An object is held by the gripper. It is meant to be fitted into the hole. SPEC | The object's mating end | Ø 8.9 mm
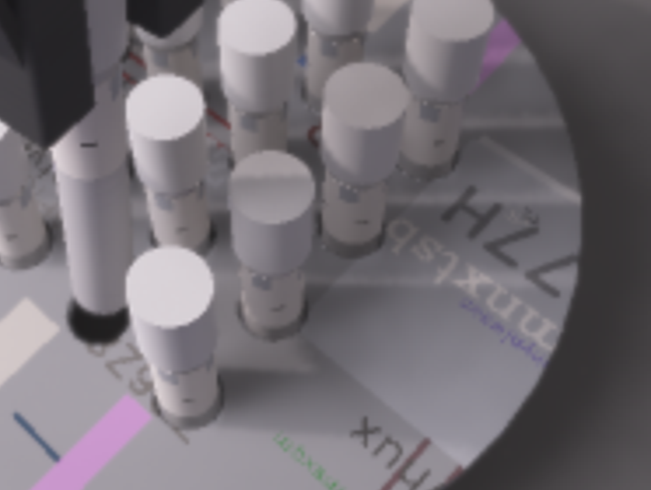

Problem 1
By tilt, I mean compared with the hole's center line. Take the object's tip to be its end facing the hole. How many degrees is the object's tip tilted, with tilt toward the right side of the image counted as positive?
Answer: -5°
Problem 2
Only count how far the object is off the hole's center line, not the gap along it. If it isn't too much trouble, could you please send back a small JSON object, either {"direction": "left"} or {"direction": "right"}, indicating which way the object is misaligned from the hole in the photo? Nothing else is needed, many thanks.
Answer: {"direction": "right"}
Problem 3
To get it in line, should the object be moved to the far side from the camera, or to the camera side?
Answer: To the far side from the camera, 4.9 mm.
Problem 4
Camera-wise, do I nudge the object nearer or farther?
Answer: farther
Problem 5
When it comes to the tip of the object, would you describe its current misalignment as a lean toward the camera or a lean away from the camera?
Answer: Toward
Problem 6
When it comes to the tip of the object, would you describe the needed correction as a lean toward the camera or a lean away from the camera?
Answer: Away
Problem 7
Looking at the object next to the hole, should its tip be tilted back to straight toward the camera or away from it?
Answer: Its tip should be tilted back away from the camera.
